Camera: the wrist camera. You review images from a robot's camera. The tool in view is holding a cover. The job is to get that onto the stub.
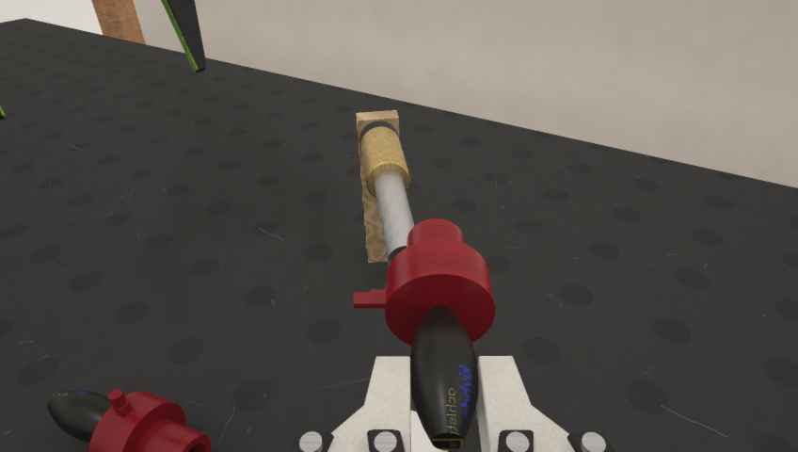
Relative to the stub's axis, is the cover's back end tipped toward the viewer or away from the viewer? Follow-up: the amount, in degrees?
away, 2°

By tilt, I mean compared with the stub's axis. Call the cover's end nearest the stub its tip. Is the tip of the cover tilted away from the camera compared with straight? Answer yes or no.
no

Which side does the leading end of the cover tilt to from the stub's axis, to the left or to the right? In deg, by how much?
right, 8°

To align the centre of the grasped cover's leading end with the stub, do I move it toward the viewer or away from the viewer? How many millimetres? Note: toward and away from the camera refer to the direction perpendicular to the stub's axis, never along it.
away, 7.6 mm

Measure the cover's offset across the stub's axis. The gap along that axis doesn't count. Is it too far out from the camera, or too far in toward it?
Too far in toward the camera, 7.6 mm.

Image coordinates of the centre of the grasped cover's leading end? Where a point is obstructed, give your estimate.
(435, 240)

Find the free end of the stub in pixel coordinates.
(405, 260)

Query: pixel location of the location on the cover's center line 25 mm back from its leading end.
(438, 295)

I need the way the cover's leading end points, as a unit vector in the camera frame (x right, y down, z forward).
[0.02, -0.61, 0.80]

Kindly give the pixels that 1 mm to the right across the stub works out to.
2.9

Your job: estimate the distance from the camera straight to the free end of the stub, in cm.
17.7 cm

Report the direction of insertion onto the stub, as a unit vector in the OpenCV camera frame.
[-0.12, -0.55, 0.83]

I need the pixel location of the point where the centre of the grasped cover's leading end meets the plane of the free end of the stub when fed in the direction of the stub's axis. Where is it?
(433, 234)
